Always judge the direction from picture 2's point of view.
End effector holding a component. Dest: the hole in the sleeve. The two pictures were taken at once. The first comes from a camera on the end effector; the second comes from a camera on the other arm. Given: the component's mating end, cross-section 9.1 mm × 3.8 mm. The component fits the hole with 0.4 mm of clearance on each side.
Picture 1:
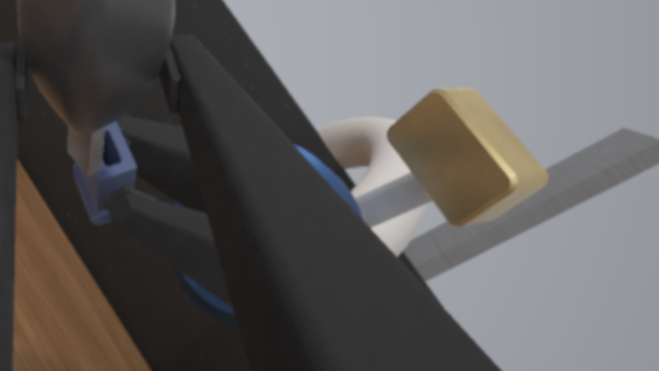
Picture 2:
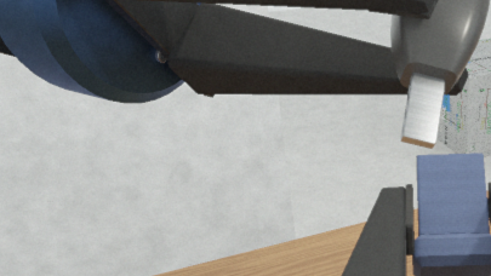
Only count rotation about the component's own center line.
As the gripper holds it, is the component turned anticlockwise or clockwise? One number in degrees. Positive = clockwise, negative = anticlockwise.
31

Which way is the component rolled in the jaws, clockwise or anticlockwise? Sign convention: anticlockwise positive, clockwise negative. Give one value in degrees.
-31
